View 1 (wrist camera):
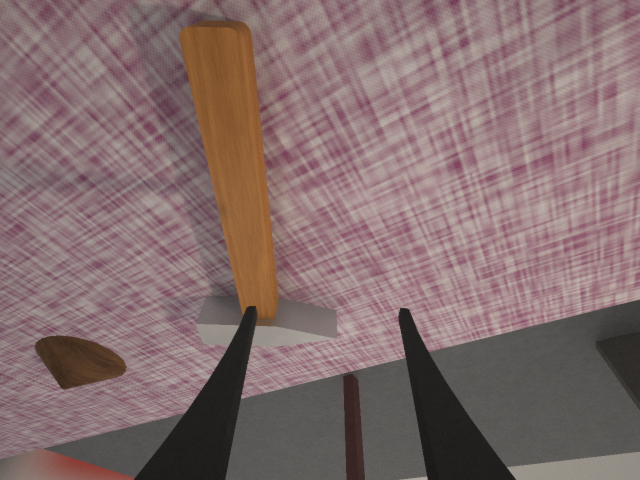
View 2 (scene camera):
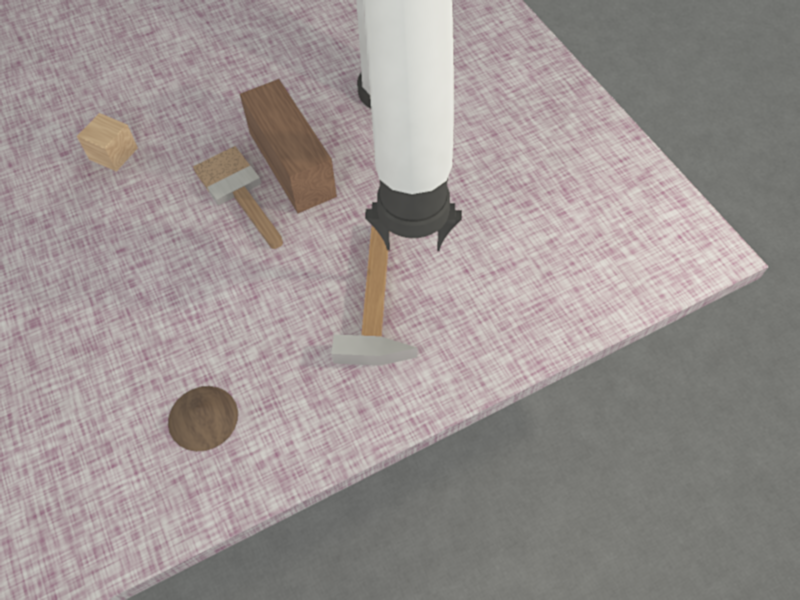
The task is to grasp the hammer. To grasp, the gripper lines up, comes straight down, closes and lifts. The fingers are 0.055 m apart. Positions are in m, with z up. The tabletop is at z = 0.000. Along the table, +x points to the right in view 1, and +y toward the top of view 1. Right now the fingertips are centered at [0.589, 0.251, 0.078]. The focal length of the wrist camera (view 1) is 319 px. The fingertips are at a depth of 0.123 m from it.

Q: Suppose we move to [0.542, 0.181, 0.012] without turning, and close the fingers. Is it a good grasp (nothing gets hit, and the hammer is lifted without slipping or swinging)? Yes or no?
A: Yes
